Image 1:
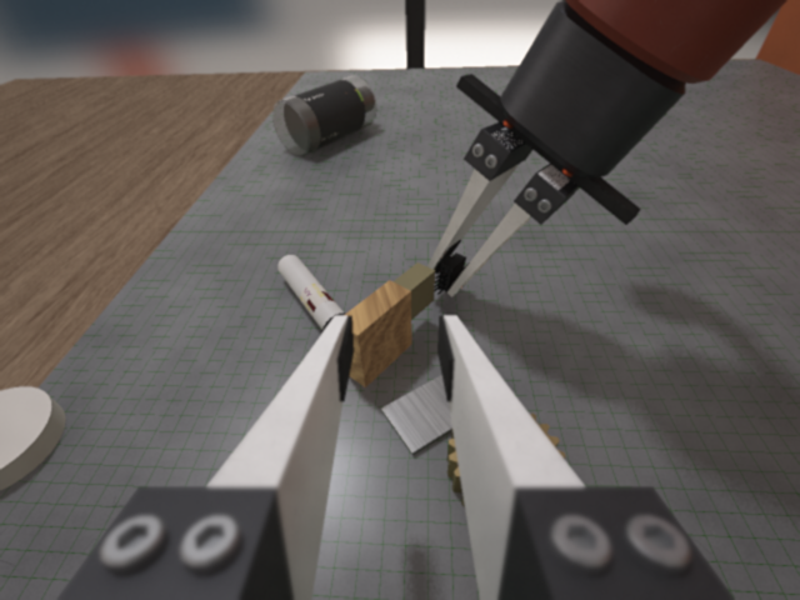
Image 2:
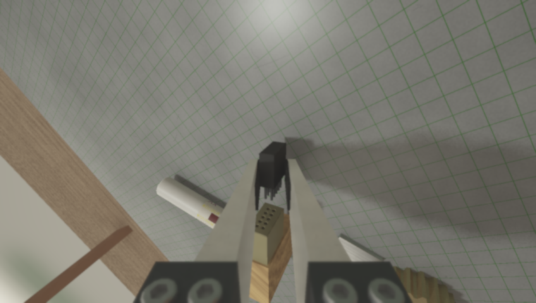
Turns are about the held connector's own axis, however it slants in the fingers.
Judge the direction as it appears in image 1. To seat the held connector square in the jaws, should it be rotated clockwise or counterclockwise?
Clockwise
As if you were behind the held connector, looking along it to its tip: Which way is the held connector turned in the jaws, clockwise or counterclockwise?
Clockwise
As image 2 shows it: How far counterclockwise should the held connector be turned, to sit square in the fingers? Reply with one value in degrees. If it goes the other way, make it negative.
21.5
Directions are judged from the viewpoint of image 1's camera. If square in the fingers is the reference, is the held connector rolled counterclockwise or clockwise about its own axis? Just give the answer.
Counterclockwise
